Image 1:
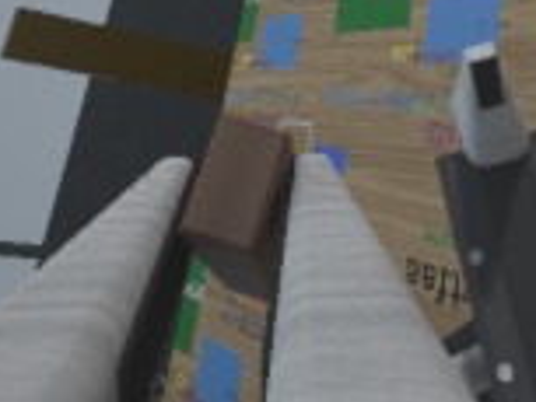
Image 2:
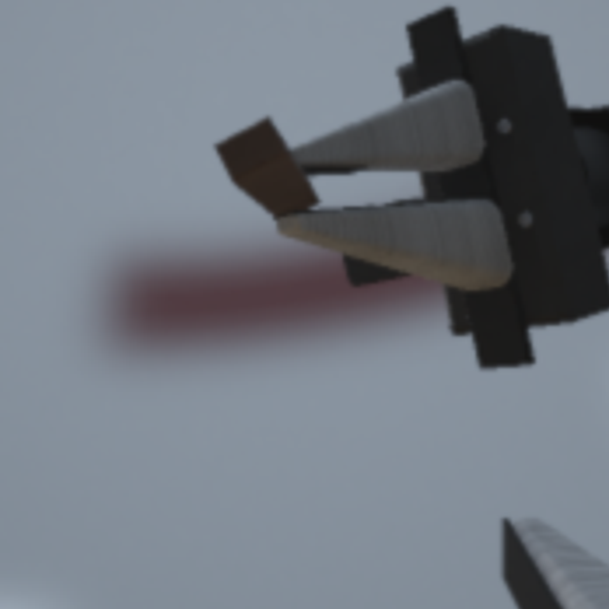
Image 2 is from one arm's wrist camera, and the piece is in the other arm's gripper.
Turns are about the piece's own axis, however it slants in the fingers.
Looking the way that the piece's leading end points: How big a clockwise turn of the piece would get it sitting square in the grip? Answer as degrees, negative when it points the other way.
-17

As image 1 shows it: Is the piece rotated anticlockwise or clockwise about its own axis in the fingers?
clockwise
